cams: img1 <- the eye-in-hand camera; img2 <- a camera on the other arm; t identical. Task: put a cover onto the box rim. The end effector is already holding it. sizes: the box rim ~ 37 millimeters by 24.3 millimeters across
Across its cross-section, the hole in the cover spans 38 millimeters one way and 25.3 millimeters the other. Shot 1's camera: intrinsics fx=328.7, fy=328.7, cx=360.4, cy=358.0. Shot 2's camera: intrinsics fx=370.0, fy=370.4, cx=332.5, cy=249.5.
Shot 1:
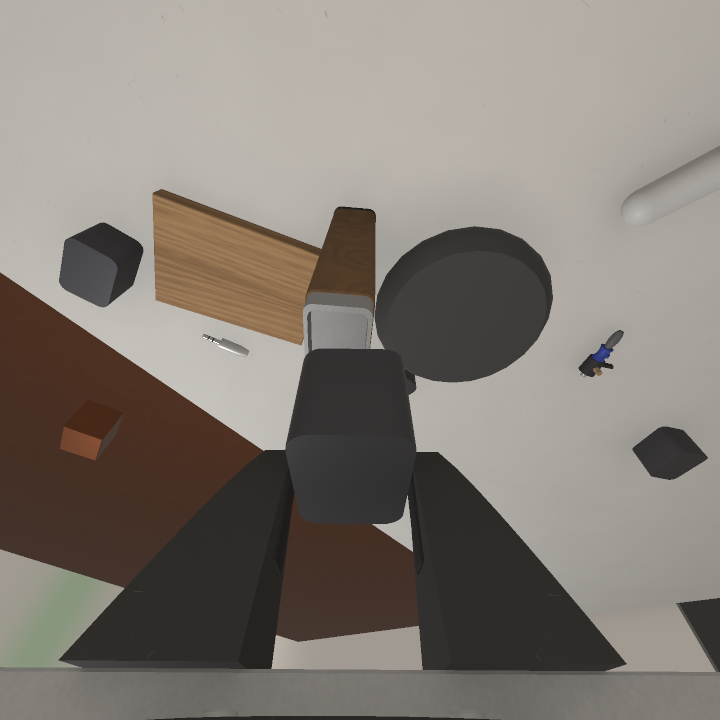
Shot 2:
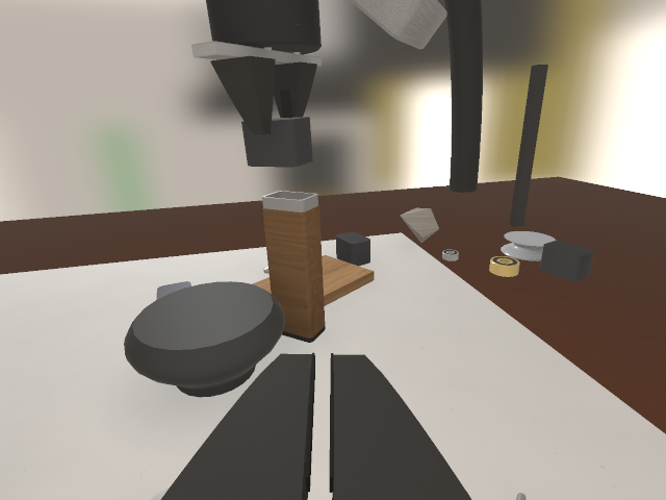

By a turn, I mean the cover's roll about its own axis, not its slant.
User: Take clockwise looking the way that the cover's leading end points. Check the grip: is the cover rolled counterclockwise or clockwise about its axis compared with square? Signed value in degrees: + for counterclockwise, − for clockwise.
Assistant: 0
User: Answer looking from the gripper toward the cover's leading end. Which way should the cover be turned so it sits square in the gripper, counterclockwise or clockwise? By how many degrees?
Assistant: 0°
